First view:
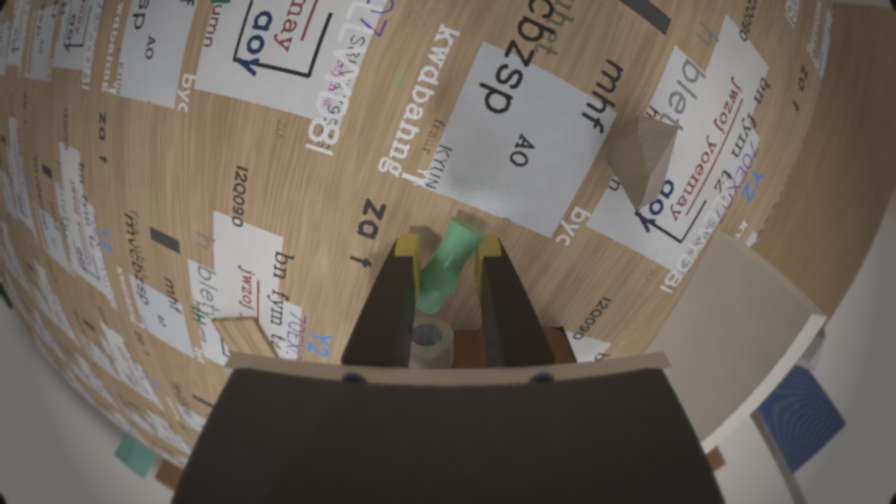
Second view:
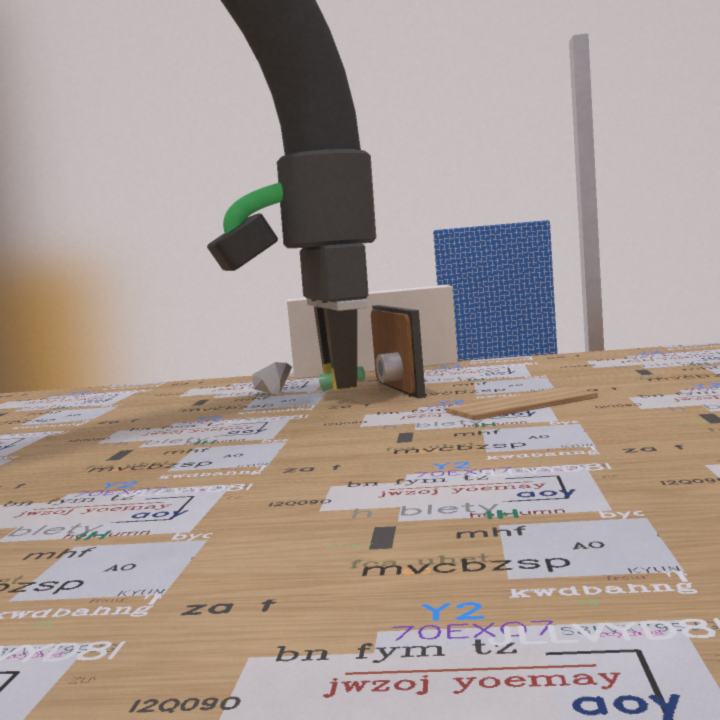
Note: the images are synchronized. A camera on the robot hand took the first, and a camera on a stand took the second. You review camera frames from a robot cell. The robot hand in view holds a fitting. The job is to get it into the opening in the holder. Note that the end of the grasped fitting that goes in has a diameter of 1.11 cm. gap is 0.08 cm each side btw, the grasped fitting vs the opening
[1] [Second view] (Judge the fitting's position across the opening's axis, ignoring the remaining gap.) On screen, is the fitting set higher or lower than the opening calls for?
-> lower

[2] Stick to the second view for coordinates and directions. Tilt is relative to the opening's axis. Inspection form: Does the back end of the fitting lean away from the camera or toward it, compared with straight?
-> The back end leans 30.5° away from the camera.

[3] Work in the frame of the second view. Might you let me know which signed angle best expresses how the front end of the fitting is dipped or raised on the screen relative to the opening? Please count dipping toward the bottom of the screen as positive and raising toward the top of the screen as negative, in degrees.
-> -6.8°

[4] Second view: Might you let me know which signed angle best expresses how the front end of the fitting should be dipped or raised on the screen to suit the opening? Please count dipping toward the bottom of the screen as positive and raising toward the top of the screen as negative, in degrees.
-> +6.8°

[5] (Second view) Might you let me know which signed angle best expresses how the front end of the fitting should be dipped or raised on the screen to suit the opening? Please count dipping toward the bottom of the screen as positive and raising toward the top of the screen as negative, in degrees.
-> +6.8°
